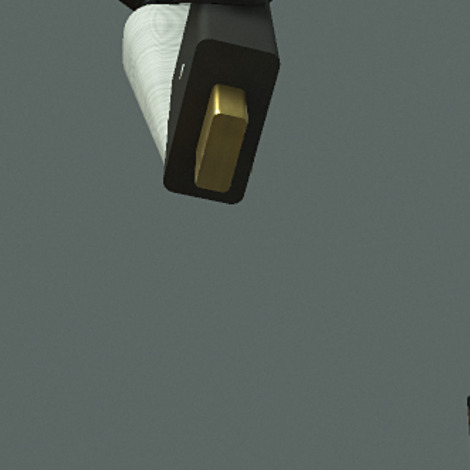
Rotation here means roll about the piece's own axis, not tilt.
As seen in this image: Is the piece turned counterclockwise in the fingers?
no
